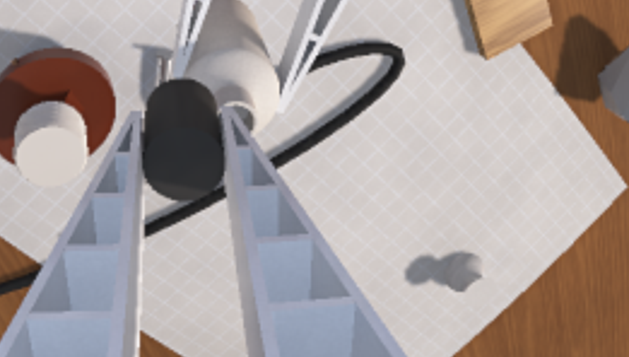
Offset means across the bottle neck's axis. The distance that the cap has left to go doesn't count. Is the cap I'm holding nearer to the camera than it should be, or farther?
It's nearer than it should be.
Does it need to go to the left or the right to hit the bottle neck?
right
